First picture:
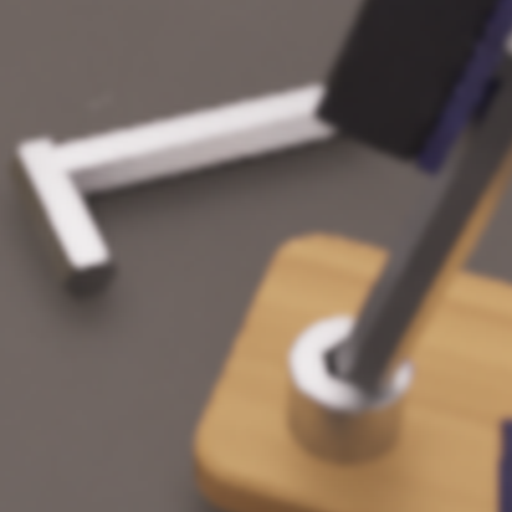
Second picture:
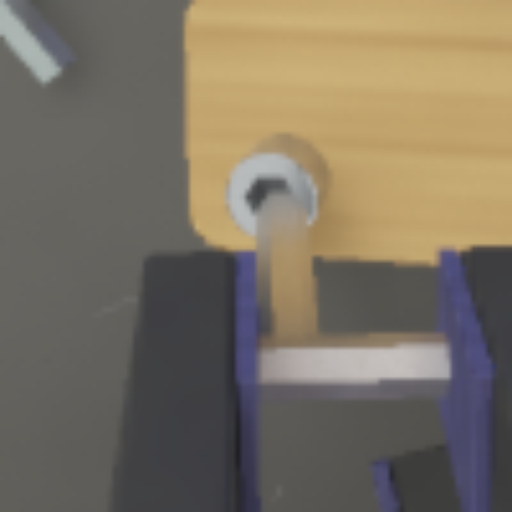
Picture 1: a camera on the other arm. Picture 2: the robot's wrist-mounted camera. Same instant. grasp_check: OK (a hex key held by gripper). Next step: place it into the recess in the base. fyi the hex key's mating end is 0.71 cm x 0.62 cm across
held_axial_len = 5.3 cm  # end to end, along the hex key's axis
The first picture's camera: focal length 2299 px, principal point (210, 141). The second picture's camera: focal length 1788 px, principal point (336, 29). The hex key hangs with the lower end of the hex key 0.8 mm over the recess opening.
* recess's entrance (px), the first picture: (351, 362)
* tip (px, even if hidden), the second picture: (281, 212)
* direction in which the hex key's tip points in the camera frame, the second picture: [-0.05, -0.25, 0.97]
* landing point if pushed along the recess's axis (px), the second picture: (282, 210)
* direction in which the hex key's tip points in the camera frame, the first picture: [-0.27, 0.65, 0.71]
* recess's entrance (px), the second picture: (271, 199)
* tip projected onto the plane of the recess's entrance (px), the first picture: (362, 376)
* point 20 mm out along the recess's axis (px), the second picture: (236, 252)
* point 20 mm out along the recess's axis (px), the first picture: (369, 232)
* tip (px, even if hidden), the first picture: (363, 371)

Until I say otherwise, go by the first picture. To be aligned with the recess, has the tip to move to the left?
yes

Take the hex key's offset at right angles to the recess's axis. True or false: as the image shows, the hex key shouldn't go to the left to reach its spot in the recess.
False
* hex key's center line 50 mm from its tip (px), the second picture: (290, 368)
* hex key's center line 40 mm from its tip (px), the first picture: (498, 125)
